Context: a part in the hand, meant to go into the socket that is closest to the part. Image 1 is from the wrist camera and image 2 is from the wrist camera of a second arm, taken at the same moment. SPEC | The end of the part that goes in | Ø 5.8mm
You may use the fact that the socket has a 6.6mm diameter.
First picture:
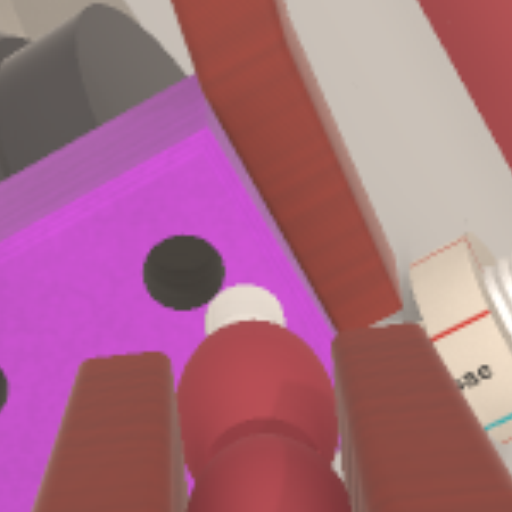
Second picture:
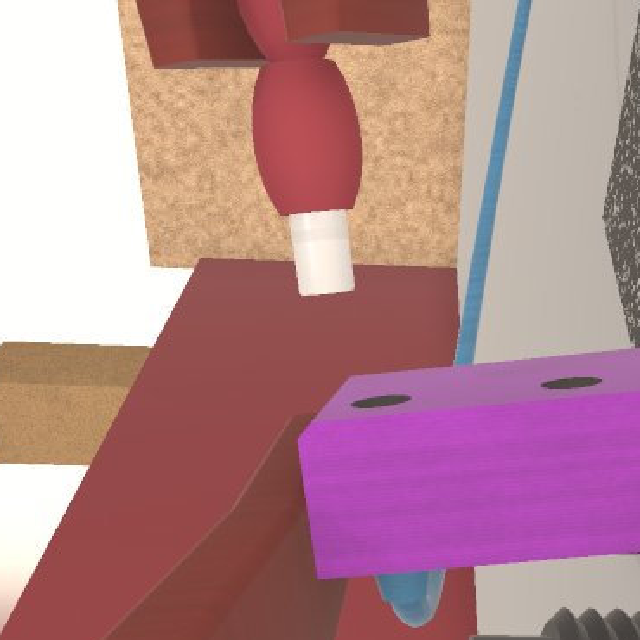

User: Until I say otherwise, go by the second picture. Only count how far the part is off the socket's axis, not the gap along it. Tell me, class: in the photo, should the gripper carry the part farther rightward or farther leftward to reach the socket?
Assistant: It should carry it farther rightward.
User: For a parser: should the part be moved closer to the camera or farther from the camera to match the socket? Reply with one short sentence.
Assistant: It should be moved closer to the camera.
